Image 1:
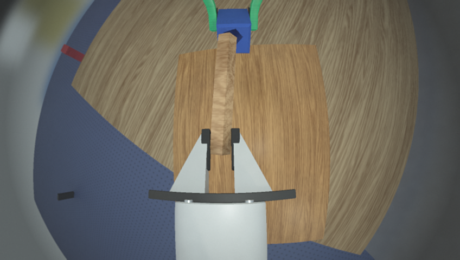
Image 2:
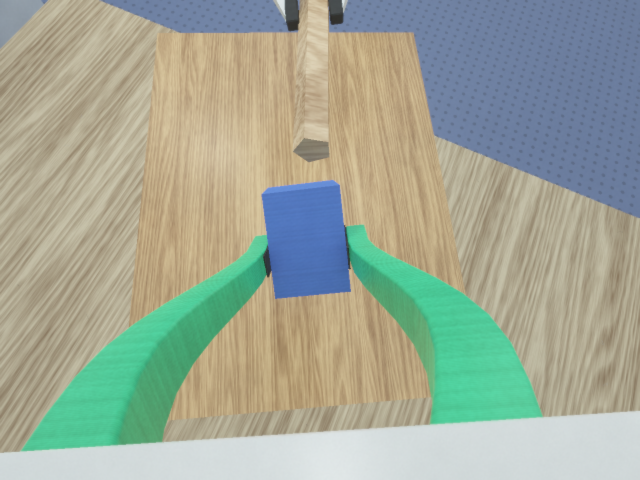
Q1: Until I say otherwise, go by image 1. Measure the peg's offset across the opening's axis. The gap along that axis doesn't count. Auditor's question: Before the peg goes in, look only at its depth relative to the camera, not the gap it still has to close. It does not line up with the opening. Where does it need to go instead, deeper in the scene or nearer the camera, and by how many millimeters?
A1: Deeper in the scene, 7 mm
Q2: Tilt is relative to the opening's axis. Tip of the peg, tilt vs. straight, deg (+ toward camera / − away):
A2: 29°
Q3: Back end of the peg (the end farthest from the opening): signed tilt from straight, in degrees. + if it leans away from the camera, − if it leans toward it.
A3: 29°
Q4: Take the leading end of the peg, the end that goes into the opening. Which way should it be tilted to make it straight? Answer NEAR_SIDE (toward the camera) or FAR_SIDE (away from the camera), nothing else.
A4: FAR_SIDE
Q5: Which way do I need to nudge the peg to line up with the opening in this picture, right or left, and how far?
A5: Right, 5 mm
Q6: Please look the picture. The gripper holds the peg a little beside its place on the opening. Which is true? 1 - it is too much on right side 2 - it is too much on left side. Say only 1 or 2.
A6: 2
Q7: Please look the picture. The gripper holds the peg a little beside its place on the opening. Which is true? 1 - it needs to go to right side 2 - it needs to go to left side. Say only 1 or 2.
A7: 1
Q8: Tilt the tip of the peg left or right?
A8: Left
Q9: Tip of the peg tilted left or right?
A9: Right
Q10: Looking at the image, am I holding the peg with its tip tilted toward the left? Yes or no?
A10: No
